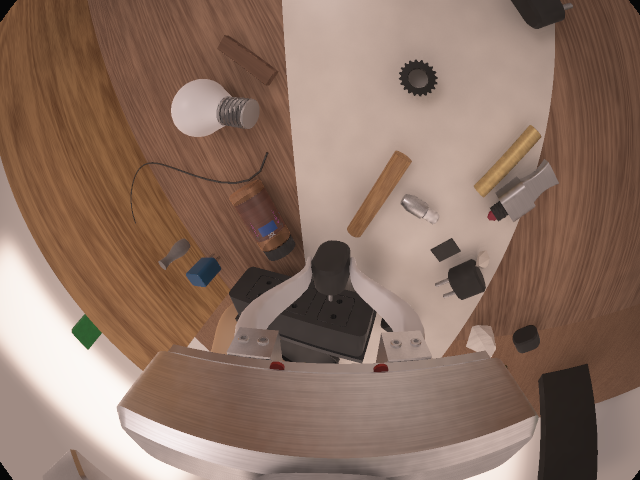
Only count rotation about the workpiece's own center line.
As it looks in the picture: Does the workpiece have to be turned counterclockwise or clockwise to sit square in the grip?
Counterclockwise

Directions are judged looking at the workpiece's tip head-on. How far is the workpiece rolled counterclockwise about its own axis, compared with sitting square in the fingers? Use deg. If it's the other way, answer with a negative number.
18

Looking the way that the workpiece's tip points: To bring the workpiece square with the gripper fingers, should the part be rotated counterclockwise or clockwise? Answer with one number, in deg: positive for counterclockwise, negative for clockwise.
18
